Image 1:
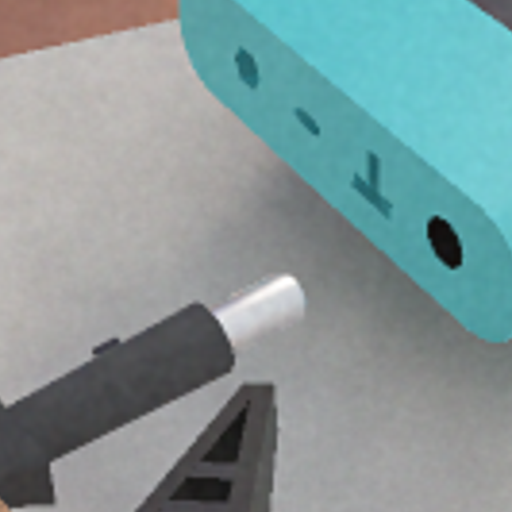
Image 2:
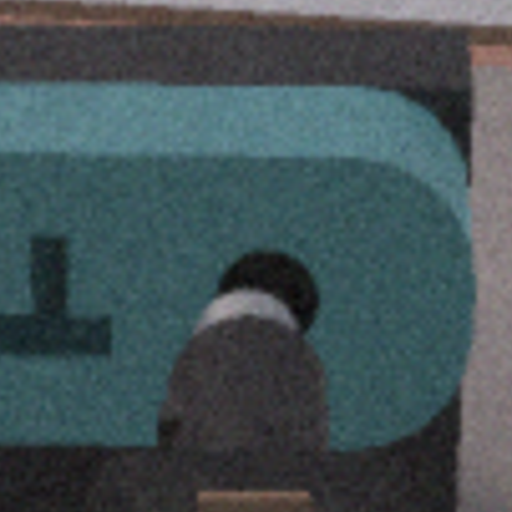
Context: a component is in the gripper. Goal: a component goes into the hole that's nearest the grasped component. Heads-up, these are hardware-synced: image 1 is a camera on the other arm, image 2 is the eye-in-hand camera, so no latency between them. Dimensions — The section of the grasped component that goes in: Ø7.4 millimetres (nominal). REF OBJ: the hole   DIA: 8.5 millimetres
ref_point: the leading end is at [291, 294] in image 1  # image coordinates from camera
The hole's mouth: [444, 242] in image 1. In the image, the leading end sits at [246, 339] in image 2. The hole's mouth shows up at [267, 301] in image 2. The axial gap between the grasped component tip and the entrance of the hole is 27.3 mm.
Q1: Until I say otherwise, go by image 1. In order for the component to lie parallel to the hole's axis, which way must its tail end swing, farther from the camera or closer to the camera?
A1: farther
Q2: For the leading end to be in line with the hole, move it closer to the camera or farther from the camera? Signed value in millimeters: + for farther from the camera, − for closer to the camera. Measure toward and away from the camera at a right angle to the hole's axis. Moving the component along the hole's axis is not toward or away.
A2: 3.2
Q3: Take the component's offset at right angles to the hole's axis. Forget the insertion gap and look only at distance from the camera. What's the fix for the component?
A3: Move it away from the camera.
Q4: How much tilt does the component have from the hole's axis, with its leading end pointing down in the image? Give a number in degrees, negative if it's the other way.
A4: -3
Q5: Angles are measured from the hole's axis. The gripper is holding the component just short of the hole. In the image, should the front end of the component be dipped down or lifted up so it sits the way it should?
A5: down
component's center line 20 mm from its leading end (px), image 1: [173, 357]
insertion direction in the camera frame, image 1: [0.78, -0.32, 0.54]
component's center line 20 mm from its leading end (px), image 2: [248, 420]
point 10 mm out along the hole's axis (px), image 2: [259, 333]
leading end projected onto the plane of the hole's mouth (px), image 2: [268, 250]
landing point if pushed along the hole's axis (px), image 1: [446, 221]
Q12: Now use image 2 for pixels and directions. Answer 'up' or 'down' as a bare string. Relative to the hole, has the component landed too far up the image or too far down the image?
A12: up
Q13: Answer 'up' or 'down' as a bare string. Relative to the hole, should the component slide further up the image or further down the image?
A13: down
